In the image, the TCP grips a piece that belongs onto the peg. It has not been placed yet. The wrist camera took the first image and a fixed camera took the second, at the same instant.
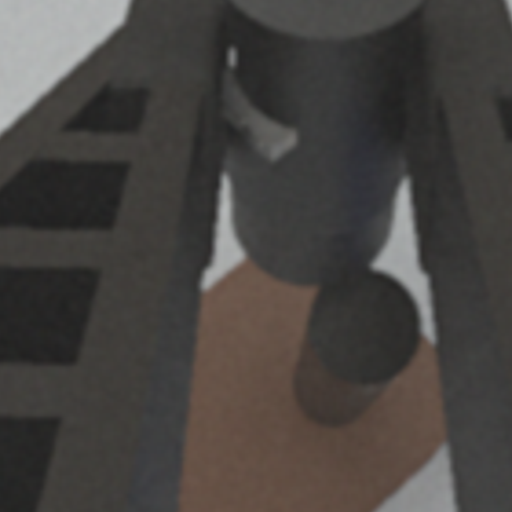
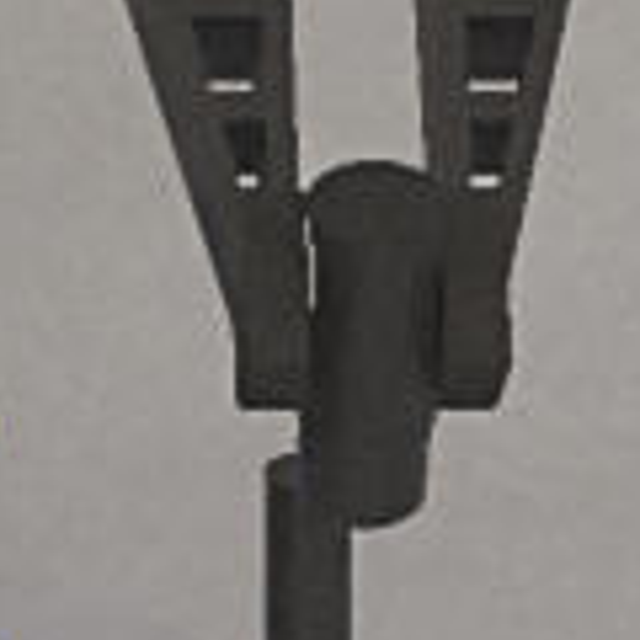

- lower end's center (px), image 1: (312, 211)
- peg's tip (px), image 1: (365, 325)
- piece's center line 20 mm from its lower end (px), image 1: (317, 100)
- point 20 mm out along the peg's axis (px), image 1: (383, 290)
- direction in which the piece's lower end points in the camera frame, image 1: [-0.01, 0.60, 0.80]
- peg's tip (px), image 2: (308, 470)
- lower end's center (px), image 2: (360, 489)
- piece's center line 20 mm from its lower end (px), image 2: (369, 353)
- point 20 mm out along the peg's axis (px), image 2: (310, 314)
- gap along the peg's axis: 2 mm
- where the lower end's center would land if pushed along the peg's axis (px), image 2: (360, 504)
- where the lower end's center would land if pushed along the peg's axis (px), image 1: (311, 216)
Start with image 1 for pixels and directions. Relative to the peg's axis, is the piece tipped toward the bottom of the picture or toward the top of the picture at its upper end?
up
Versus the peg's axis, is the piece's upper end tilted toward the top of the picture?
yes
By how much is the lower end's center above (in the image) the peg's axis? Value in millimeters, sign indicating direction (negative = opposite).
10
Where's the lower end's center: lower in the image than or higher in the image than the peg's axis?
higher
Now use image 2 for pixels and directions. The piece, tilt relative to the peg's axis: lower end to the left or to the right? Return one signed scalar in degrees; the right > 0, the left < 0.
-2
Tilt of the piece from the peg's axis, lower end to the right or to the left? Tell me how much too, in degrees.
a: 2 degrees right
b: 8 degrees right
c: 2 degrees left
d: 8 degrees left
c
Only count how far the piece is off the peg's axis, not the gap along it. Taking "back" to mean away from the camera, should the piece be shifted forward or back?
back
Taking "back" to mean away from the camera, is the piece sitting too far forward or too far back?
too far forward
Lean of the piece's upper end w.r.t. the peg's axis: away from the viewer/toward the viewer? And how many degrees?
15 degrees toward
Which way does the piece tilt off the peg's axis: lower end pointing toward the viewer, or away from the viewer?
away
